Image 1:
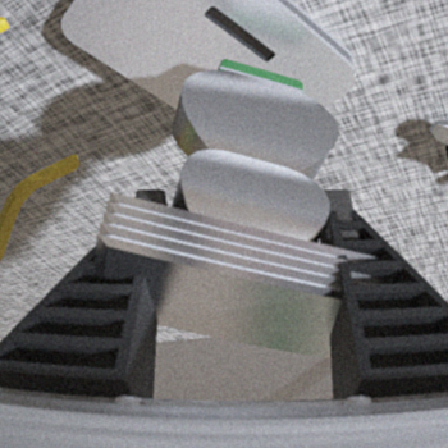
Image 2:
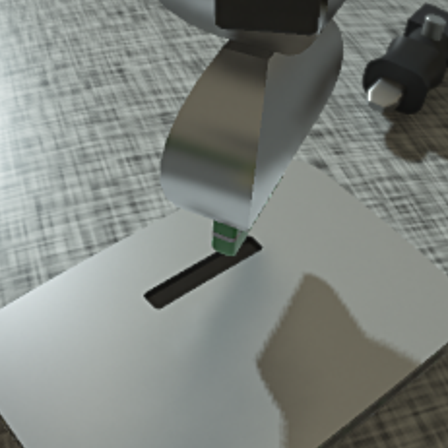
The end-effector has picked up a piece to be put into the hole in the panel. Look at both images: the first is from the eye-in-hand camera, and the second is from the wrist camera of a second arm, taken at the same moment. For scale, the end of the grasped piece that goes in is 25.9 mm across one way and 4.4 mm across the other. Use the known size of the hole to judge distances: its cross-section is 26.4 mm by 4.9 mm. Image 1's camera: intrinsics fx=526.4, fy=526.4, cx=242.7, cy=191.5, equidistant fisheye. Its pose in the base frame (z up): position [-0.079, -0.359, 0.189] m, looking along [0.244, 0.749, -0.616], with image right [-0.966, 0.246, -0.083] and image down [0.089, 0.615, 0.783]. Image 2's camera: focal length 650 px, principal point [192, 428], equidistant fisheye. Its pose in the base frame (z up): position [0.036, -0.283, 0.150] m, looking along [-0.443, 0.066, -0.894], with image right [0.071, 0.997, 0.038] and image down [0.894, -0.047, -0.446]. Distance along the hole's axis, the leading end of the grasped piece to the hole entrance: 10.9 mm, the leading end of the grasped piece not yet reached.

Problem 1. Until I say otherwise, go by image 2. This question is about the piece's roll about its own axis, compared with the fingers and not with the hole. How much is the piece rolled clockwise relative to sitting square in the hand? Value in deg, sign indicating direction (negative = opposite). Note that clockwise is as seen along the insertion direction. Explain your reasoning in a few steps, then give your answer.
Across its tip, its midline runs from [239, 205] to [260, 213]
Square in the fingers, that would run from [238, 207] to [261, 211]
So it's rolled about 16° clockwise
Final answer: 16
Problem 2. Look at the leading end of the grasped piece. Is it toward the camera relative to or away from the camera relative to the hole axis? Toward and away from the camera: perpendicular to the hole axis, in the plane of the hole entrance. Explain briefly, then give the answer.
Image 2: tip at [250, 209], hole at [205, 270]
Image 1: tip at [261, 74], hole at [240, 34]
Let g be the gap along the axis, d the offset away from image 2's camera, and s the offset to the right in image 2
s ≈ 7.0 mm
In image 2 it looks 12.0 mm out along the axis: 0.65 g + 0.76 d - 0.03 s = 12.0
In image 1 it looks 7.9 mm across the axis (right is positive): 0.98 d + 0.19 s = 7.9
Solving: g = 10.9 mm, d = 6.7 mm
Final answer: away
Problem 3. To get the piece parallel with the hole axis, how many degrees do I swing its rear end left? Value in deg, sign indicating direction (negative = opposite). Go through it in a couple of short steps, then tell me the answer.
Tip at [250, 209]
30 mm back along its center line: [266, 74]
If it were straight, that would be at [270, 72]
The difference has a component of 3.5 px left
At about 6.66 px/mm, that's 3.5 / 6.66 = 0.5 mm
Its rear end leans asin(0.5 / 30) = 1° that way, so its tip points right
Final answer: -1
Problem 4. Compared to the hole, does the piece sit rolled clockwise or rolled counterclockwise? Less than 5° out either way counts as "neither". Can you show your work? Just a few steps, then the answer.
Across its tip, its midline runs from [239, 205] to [260, 213]
Matched to the hole, that would run from [242, 203] to [257, 215]
So it's rolled about 26° counterclockwise
Final answer: counterclockwise
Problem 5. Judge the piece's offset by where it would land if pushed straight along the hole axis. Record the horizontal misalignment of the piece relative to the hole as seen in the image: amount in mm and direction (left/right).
7.0 mm right
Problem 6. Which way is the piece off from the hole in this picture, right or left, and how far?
Right, 7.0 mm
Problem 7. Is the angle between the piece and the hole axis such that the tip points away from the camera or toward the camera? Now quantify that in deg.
away, 1°
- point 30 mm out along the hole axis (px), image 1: [230, 98]
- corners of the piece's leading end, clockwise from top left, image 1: [223, 58], [302, 81], [297, 90], [219, 68]
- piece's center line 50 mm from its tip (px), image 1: [244, 207]
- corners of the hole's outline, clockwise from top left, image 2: [141, 294], [248, 233], [264, 248], [157, 311]
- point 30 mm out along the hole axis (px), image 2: [215, 147]
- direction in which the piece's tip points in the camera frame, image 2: [-0.02, 0.43, 0.90]
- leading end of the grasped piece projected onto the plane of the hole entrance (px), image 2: [244, 248]
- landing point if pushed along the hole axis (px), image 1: [263, 52]
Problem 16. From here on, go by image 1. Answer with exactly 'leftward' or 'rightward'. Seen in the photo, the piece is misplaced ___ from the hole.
rightward
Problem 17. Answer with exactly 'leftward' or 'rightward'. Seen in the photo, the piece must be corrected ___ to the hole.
leftward
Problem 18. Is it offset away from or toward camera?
Away
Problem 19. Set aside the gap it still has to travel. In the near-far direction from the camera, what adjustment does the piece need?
Move it nearer the camera.
